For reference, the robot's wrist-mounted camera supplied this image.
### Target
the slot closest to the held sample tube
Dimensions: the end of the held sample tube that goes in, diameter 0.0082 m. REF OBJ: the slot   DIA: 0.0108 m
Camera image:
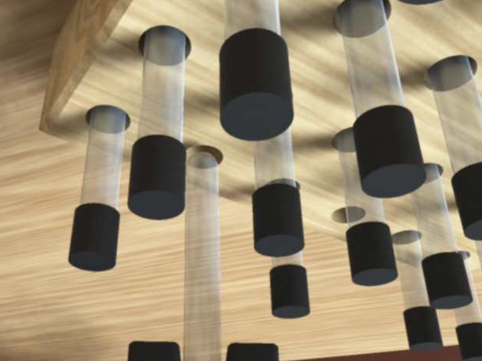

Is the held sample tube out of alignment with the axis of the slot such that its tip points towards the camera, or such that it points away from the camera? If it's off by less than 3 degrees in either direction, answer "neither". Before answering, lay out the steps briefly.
If it were straight, the held sample tube would be seen about 54° from end-on
It's seen about 56° from end-on
Its back end leans 56 - 54 = 2° away from the camera, so its tip points towards the camera
Answer: neither
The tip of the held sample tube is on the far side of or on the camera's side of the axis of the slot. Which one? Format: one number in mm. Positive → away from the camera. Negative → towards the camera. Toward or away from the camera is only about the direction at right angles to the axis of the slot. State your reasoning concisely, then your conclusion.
Tip at (201, 154), slot at (202, 157)
Gap along the axis ≈ 2.2 mm
Pushed straight in, it lands at (201, 148)
Its miss has a component of 9.4 px towards the camera
Scale that way ≈ 2.3 px/mm
Offset = 9.4 / 2.3 = 4.1 mm
Answer: -4.1
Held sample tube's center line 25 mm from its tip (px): (202, 243)
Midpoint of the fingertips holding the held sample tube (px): (203, 357)
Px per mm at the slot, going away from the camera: 2.2
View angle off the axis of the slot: 54 degrees
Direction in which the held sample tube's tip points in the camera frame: [0.00, -0.90, 0.44]
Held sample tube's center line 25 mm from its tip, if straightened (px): (201, 241)
